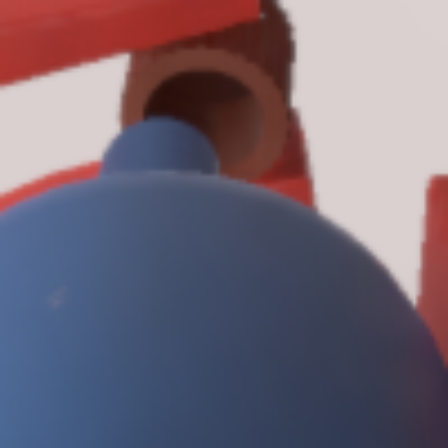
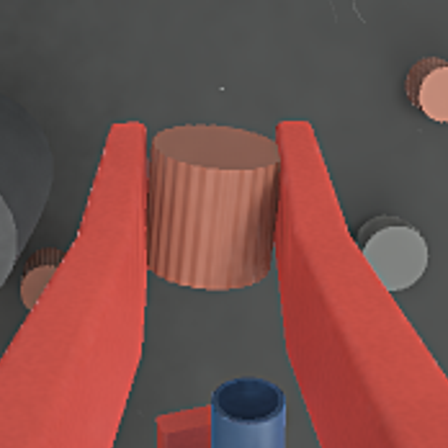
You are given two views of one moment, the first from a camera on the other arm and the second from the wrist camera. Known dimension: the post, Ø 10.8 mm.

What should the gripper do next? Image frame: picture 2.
Swing the gripped part's rear end 5.8° left and 7.6° closer to the camera, pivoting on its leading end. Move the gripped part 5.9 mm right and 2.8 mm closer to the camera. Then push it straight on.
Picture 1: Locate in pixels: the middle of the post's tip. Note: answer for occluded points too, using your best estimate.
(159, 172)
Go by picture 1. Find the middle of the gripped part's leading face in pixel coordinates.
(203, 121)
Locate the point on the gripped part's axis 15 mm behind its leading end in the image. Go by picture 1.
(214, 48)
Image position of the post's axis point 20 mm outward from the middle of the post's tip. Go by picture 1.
(159, 85)
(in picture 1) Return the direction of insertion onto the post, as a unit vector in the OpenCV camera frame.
[0.02, 0.47, -0.88]
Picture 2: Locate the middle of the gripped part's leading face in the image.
(206, 261)
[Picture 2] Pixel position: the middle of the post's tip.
(248, 399)
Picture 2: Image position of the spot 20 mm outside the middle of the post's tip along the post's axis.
(249, 284)
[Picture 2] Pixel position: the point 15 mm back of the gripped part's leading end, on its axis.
(217, 156)
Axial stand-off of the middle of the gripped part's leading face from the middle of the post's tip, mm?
21.9 mm
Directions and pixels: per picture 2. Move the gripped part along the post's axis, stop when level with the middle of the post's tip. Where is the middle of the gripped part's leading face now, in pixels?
(207, 387)
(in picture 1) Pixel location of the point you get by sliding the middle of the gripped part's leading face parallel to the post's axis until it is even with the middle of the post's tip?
(208, 220)
